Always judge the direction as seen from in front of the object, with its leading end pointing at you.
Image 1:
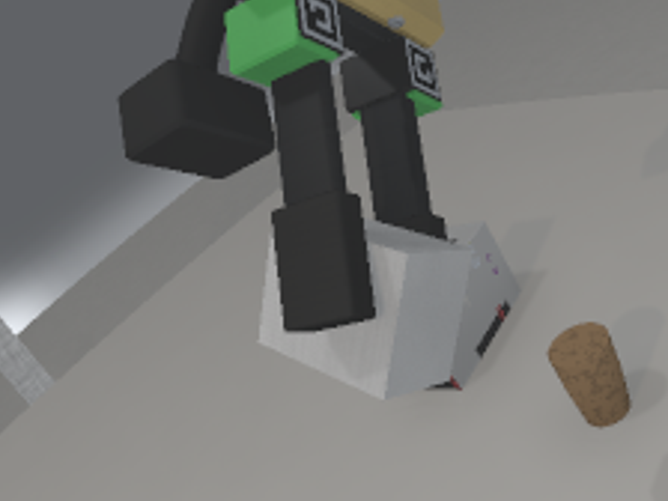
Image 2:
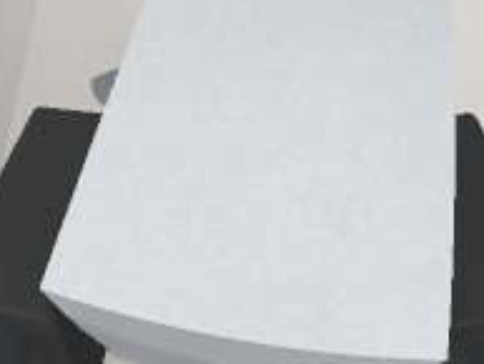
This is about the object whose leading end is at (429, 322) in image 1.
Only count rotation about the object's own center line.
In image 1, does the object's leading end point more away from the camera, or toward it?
Toward

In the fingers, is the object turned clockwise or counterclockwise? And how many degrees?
Counterclockwise, 9.4 degrees

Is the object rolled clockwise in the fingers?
No
